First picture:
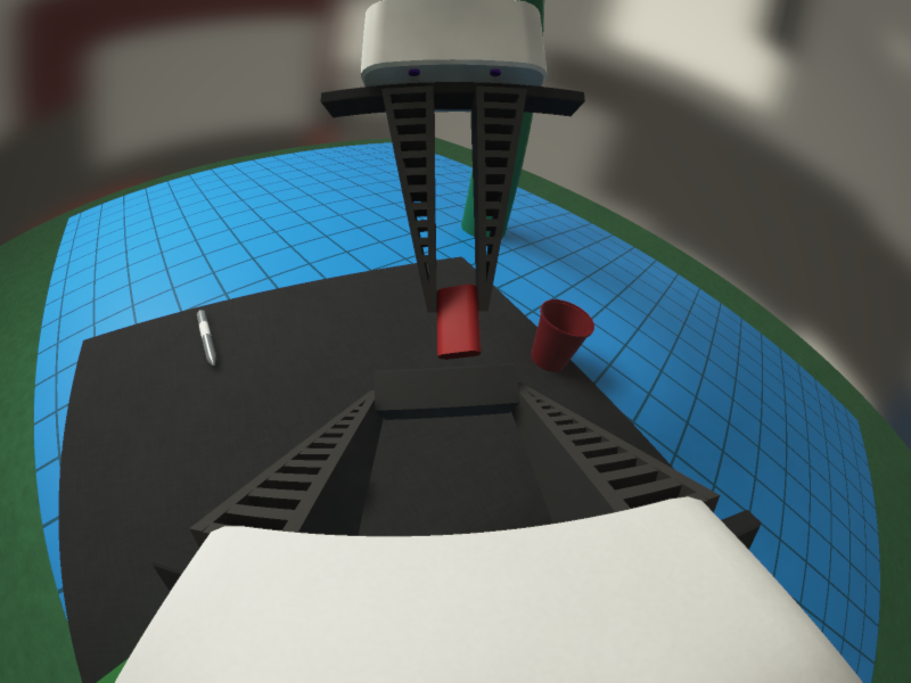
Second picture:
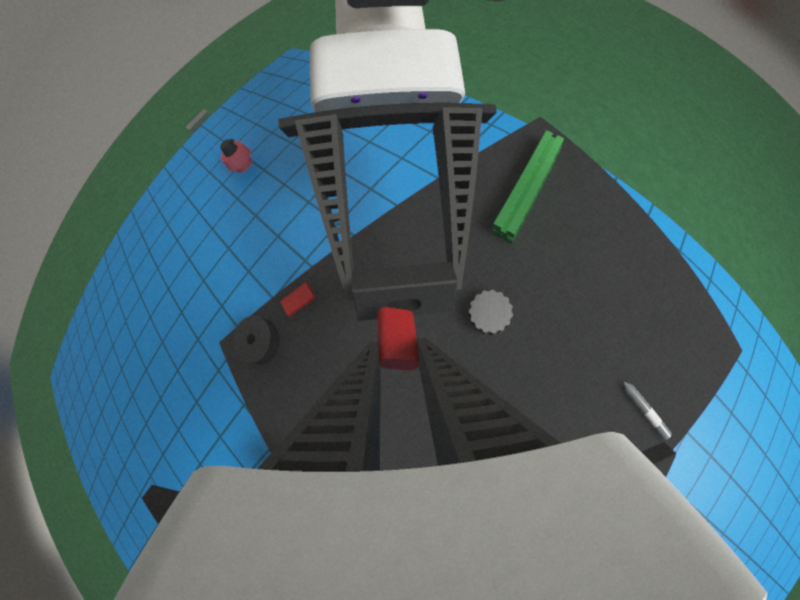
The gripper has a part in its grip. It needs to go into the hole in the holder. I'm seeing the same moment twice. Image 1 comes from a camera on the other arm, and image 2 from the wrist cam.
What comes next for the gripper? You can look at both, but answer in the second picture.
Roll the part 18° counterclockwise, as seen from its back end. Shift the part 4.9 mm right and 3.1 mm farther from the camera. Then slide it straight in.

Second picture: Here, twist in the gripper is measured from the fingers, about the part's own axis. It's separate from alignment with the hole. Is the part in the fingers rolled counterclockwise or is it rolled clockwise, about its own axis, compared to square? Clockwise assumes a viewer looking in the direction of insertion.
Clockwise
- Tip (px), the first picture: (459, 355)
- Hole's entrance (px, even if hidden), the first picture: (448, 376)
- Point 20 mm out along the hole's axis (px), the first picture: (445, 332)
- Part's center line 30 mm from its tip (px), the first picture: (456, 292)
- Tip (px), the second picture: (395, 314)
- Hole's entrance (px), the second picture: (403, 305)
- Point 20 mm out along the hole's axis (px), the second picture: (408, 335)
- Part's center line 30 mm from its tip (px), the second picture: (399, 363)
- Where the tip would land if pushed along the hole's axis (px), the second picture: (394, 303)
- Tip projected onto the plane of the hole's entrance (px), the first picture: (460, 373)

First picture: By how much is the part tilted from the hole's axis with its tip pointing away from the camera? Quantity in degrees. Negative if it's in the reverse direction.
1

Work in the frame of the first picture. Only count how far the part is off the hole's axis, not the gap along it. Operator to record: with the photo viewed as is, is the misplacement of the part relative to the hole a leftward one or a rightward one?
Rightward

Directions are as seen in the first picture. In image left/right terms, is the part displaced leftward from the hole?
No
